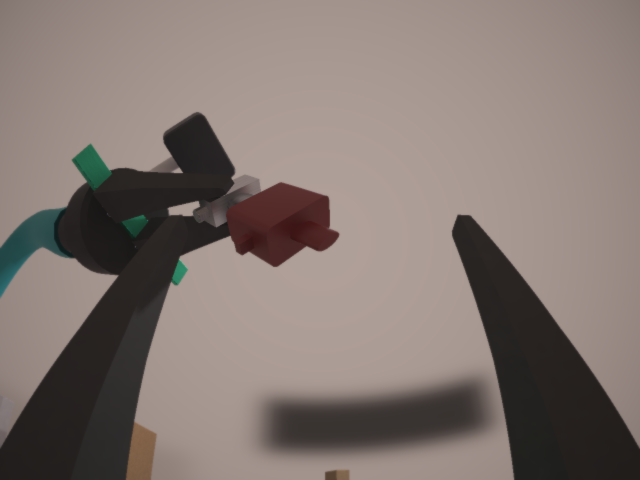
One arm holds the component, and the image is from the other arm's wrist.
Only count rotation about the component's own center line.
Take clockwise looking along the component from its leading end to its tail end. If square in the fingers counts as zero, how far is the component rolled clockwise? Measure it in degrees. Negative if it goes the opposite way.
17
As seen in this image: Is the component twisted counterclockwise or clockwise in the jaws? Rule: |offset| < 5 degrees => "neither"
clockwise
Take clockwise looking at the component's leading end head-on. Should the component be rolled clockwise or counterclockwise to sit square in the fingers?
counterclockwise
